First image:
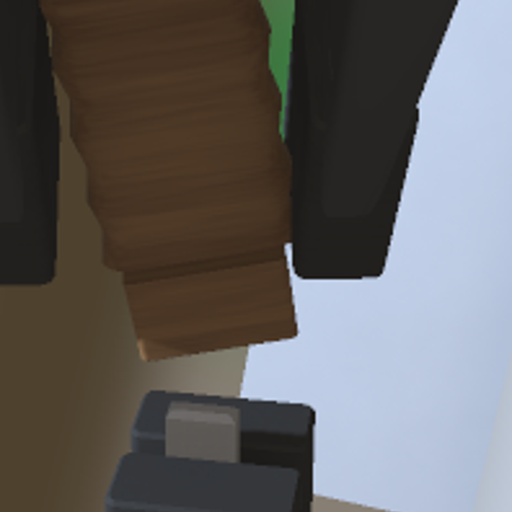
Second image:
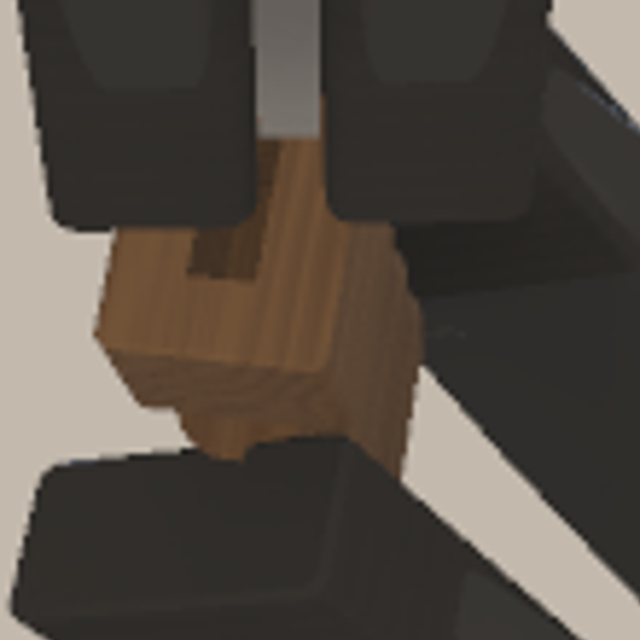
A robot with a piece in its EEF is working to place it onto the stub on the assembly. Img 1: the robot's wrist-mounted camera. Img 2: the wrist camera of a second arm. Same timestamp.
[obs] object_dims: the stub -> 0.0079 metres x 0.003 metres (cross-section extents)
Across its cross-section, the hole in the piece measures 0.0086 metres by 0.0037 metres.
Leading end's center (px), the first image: (217, 317)
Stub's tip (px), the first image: (202, 407)
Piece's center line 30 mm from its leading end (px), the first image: (168, 81)
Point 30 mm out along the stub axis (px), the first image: (200, 166)
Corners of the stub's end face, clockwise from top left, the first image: (175, 401), (231, 406), (229, 414), (173, 409)
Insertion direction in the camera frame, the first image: [-0.01, 0.90, 0.44]
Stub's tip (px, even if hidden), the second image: (288, 75)
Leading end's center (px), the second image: (235, 201)
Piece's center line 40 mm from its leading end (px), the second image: (341, 425)
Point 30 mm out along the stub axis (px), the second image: (295, 348)
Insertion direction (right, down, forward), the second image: [0.04, -0.52, -0.85]
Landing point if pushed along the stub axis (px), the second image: (230, 98)
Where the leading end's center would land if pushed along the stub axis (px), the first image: (218, 394)
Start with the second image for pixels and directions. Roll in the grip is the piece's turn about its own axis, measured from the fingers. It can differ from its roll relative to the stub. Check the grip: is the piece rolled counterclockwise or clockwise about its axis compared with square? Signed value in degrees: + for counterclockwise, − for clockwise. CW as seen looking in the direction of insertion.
1
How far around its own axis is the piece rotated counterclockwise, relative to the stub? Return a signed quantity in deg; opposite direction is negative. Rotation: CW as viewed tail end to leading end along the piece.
12
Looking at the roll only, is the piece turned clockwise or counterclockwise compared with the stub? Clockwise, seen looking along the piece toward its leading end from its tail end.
Counterclockwise
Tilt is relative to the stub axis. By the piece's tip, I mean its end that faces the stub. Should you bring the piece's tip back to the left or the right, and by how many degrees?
The right, 8°
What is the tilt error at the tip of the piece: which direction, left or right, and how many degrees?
Left, 8°
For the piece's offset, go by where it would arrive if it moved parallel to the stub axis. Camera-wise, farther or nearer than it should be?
Nearer
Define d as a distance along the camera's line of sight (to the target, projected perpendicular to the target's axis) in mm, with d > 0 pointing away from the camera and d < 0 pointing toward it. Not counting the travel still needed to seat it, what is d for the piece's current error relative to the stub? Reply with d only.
-1.2
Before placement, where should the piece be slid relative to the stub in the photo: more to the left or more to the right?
It should be slid more to the right.
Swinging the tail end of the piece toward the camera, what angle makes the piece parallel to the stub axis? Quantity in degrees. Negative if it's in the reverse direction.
8
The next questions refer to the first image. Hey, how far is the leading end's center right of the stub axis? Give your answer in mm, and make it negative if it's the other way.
1.7
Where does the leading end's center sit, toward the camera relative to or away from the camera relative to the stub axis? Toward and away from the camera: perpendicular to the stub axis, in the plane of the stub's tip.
Away
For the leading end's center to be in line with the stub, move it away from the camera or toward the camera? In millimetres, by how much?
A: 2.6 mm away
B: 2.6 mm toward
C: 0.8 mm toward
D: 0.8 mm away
B
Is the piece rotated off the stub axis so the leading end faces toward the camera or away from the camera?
Away
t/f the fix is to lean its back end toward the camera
false
